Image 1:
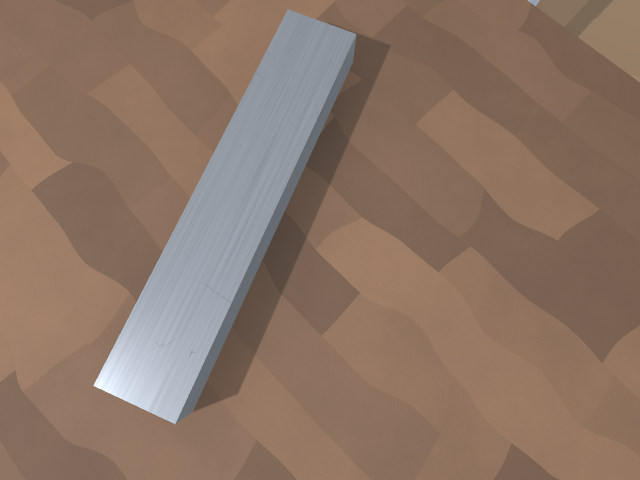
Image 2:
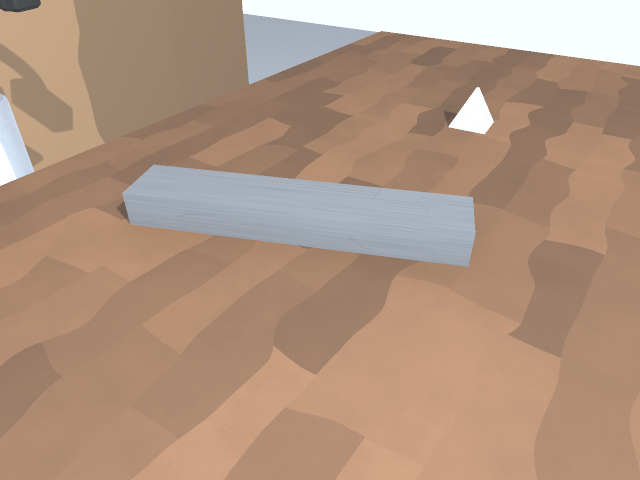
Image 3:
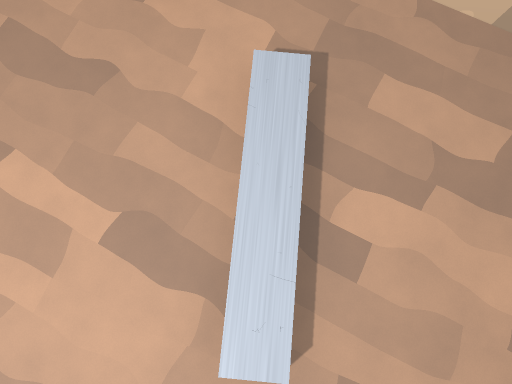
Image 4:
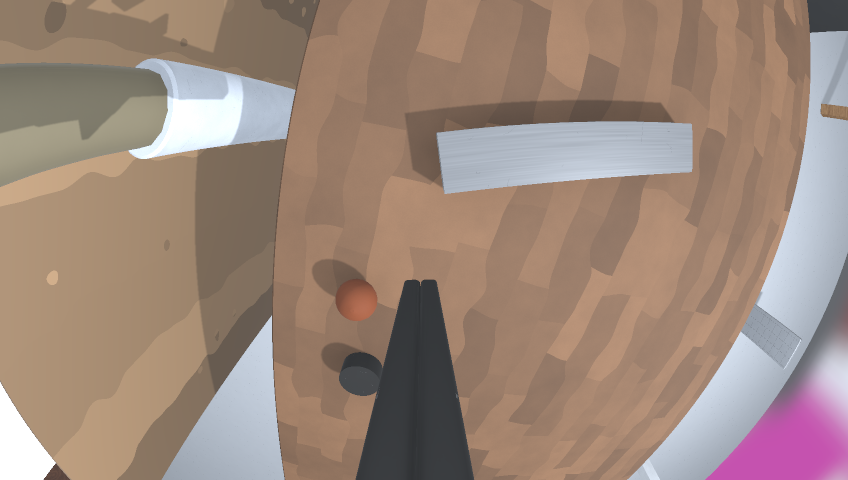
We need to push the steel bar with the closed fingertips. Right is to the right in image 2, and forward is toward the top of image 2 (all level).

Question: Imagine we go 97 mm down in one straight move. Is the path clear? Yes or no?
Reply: Yes
